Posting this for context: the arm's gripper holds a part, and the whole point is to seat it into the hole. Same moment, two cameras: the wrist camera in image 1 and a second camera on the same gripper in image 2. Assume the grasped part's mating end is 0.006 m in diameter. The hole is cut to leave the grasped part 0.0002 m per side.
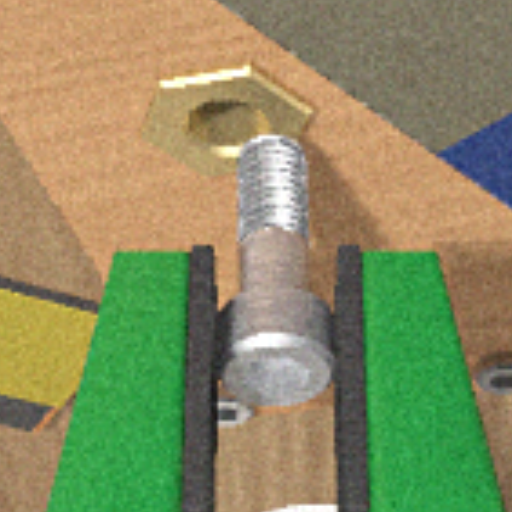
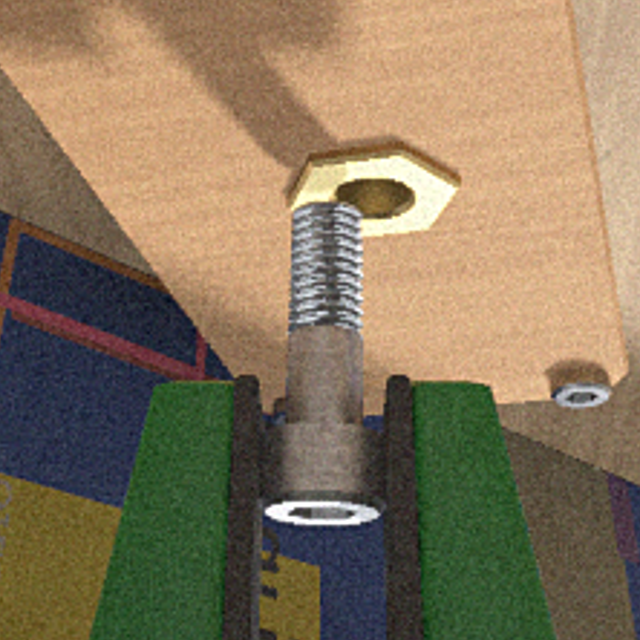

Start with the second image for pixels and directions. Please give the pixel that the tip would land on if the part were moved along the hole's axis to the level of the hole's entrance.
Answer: (327, 191)
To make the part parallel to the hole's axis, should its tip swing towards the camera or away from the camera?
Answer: Away
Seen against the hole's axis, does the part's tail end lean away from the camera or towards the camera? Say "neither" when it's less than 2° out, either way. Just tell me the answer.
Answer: Away
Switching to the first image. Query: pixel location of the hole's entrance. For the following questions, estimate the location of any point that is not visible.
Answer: (225, 128)
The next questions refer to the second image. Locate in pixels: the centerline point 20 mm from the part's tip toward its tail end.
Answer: (322, 477)
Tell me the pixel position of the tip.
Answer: (327, 213)
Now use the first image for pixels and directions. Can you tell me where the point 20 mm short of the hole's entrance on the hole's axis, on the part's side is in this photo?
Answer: (221, 333)
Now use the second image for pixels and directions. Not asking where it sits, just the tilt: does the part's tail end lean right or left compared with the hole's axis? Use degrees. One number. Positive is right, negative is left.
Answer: -1
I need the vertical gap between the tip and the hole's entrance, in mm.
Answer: 2 mm
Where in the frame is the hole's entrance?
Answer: (372, 199)
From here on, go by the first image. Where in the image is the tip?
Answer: (271, 156)
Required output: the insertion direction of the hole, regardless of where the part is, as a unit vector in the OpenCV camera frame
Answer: [0.00, -0.86, 0.51]
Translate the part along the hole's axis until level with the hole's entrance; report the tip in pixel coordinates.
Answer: (271, 137)
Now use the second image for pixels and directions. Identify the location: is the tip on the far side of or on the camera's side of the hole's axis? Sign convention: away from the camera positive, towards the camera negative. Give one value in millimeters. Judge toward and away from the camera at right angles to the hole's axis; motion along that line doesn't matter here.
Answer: -1
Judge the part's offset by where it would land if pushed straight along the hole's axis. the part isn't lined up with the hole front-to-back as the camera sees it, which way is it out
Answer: forward, toward the camera
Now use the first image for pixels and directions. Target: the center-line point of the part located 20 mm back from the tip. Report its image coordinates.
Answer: (276, 350)
